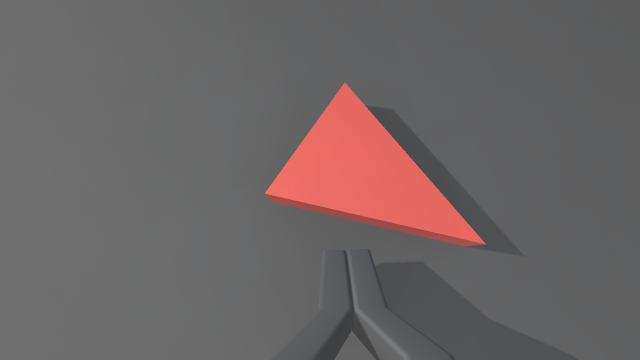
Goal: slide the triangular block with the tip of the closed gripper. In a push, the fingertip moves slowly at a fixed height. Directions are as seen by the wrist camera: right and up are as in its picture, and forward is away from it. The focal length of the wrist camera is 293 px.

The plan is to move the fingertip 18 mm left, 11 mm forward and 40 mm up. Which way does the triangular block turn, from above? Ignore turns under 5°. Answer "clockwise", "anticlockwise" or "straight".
clockwise

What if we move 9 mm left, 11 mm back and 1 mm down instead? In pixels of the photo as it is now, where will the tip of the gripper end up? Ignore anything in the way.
[321, 276]

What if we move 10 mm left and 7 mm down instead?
[318, 280]

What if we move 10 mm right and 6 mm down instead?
[371, 277]
